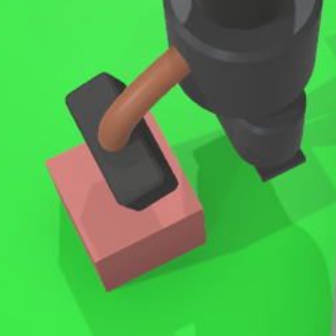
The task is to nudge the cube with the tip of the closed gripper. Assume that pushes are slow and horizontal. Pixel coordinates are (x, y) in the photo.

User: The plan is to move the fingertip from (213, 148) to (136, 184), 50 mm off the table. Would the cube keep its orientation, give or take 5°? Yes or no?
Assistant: Yes

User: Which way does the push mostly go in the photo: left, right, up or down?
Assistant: left
